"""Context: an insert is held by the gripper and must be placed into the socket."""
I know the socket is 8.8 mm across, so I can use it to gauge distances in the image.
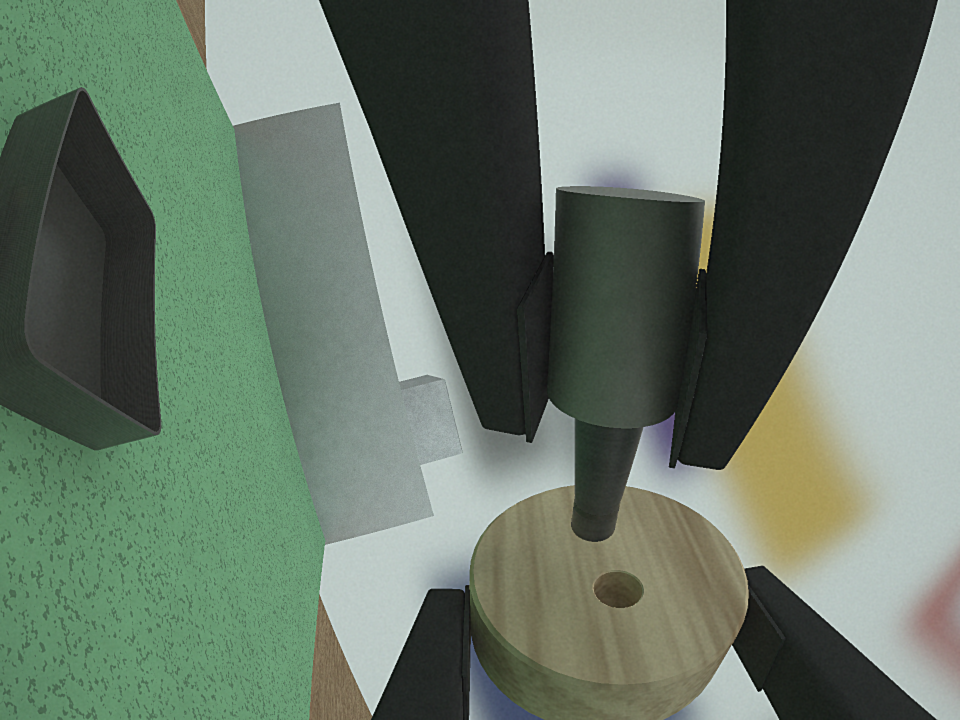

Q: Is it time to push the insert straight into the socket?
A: No. Shift the insert 7 mm to the right and 5 mm nearer to the camera. Then push it straight in.
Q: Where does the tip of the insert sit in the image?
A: [592, 527]
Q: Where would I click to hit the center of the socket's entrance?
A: [618, 588]
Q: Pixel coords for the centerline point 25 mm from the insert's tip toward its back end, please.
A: [611, 400]
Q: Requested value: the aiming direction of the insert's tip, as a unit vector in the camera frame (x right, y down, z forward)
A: [0.00, 0.92, 0.40]
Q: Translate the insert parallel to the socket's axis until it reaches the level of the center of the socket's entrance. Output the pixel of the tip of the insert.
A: [586, 563]
